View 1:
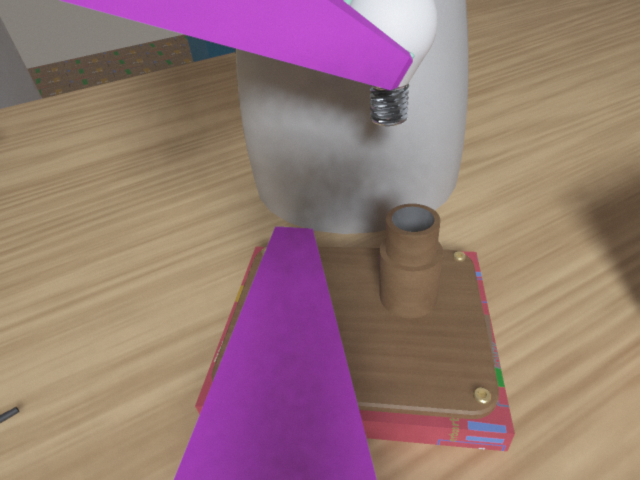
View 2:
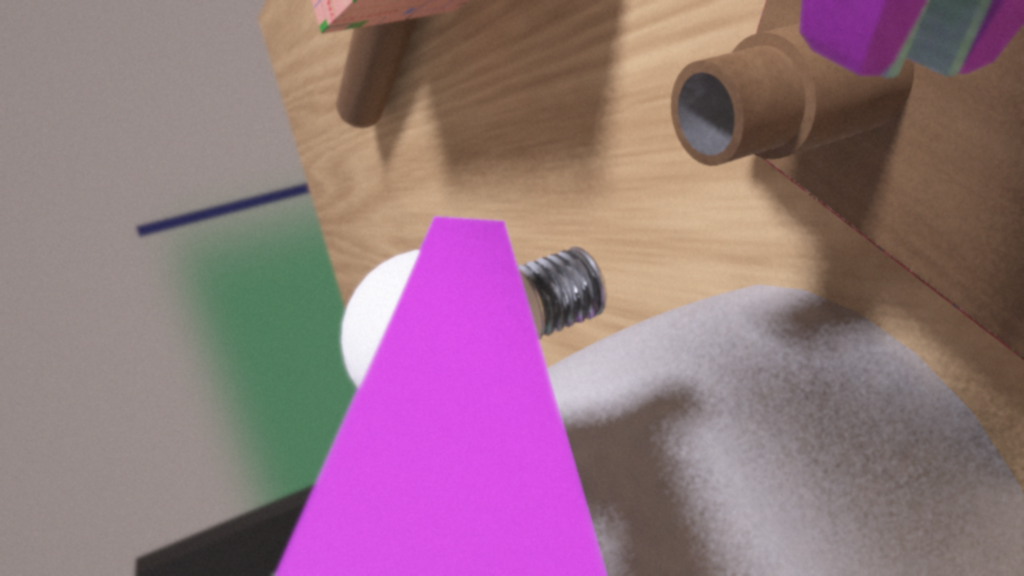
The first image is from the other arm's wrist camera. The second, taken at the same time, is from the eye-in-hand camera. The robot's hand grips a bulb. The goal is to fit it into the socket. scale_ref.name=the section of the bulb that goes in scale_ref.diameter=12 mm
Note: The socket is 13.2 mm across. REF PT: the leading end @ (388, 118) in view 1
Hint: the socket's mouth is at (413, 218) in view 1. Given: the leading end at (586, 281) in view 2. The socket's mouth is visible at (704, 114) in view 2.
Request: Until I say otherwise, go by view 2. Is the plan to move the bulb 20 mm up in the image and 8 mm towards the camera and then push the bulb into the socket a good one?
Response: Yes. It's already straight, so go ahead.
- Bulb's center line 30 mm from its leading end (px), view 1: (390, 14)
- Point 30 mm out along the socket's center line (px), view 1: (418, 131)
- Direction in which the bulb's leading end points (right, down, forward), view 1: [0.09, 0.77, 0.64]
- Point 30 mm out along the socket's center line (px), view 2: (544, 158)
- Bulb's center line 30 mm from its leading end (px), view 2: (412, 343)
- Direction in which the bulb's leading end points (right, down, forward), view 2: [0.87, -0.30, 0.39]
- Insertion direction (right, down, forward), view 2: [0.87, -0.30, 0.39]
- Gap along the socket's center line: 25 mm
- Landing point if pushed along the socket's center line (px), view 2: (707, 237)
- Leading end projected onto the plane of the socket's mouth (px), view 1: (387, 185)
